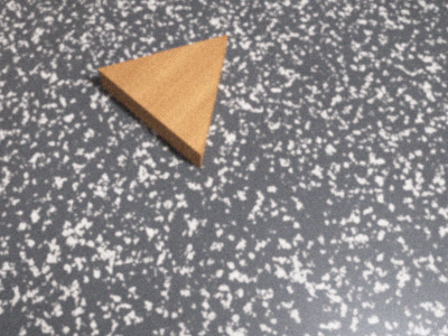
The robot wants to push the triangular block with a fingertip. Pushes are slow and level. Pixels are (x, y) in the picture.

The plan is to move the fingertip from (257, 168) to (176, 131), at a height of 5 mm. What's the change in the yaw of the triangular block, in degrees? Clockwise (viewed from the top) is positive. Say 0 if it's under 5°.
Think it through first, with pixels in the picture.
In the picture, it goes mostly left.
The center of mass is at (175, 91).
The push's line passes below the center of mass.
Pushing left, below the center of mass, turns it clockwise.
Answer: 31
